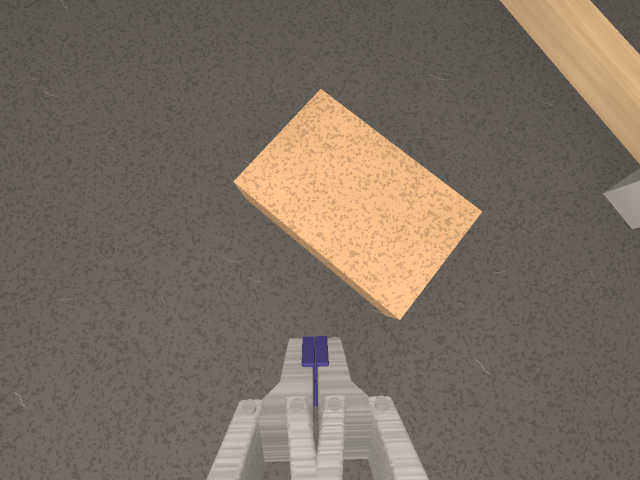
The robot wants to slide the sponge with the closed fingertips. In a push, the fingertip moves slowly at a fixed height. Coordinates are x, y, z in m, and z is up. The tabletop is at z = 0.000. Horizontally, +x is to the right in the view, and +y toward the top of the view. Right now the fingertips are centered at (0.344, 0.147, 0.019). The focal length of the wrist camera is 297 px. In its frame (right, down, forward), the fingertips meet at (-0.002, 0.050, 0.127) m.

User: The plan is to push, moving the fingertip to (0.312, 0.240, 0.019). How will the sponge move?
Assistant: It slides, and turns clockwise by about 20° (seen from above).

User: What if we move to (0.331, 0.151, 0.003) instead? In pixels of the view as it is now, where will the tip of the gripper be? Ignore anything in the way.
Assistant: (288, 340)

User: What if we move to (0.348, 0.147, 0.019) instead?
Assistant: (325, 357)
